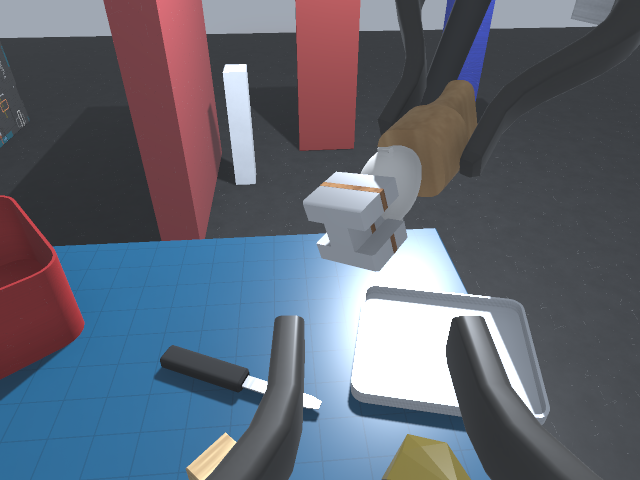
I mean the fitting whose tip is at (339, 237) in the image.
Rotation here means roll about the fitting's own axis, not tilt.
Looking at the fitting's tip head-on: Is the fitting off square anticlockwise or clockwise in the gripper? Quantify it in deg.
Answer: anticlockwise, 20°

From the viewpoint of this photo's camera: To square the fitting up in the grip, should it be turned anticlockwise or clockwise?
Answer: clockwise

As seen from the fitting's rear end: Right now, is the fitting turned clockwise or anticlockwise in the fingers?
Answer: clockwise
